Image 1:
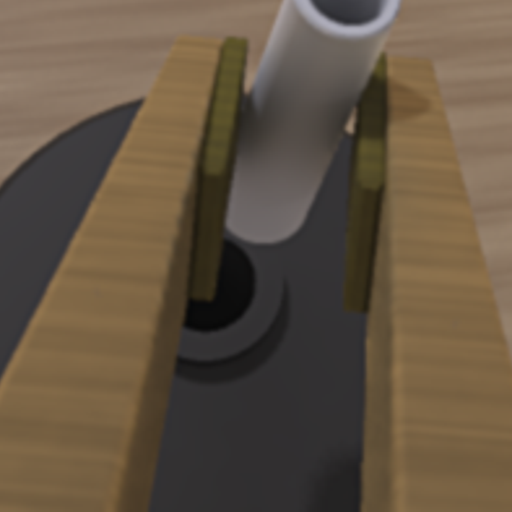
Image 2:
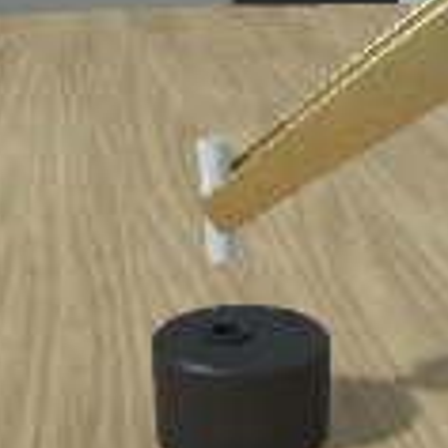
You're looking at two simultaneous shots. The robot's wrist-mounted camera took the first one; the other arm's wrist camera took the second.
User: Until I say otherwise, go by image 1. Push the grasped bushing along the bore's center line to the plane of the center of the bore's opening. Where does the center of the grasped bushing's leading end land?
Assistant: [248, 278]

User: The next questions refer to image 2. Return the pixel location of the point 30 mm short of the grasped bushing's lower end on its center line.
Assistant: [213, 145]

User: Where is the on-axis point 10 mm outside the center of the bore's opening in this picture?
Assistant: [226, 293]

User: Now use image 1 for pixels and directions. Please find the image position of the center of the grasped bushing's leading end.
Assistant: [260, 198]

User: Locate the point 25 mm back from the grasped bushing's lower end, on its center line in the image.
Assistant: [327, 39]

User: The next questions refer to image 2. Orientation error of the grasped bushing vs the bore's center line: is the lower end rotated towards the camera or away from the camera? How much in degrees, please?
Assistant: Towards, 8 degrees

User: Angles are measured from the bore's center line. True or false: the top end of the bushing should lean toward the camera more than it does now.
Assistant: True

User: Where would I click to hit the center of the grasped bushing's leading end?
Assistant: [223, 259]

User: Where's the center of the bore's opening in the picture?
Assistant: [226, 329]

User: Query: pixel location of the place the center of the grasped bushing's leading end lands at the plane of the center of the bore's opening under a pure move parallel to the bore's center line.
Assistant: [225, 324]

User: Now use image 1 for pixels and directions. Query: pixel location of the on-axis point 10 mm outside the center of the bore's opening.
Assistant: [211, 241]

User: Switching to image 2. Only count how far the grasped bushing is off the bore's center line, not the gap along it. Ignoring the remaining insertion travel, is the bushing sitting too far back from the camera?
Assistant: Yes.

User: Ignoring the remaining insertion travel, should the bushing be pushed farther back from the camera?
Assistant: No.

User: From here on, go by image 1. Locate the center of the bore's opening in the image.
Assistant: [206, 282]

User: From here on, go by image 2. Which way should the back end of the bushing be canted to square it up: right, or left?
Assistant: It should be canted right.

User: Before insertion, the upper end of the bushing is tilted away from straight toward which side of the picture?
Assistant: Left
